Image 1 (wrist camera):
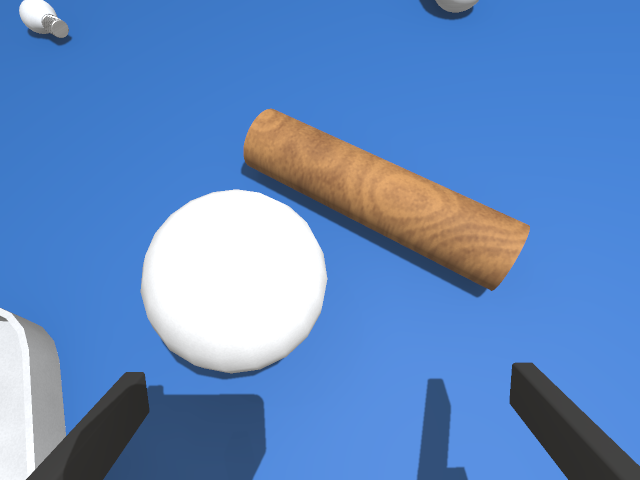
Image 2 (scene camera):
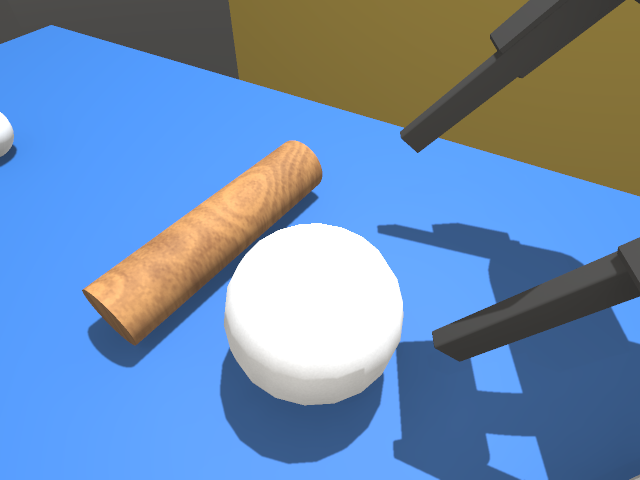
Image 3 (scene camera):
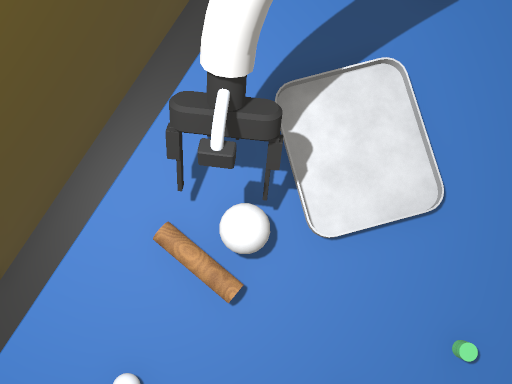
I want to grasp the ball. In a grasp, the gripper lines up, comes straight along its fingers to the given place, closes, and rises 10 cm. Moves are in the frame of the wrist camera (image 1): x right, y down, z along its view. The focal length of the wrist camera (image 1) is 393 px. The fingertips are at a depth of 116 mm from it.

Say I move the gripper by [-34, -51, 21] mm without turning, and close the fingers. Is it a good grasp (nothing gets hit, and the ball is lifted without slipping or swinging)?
No
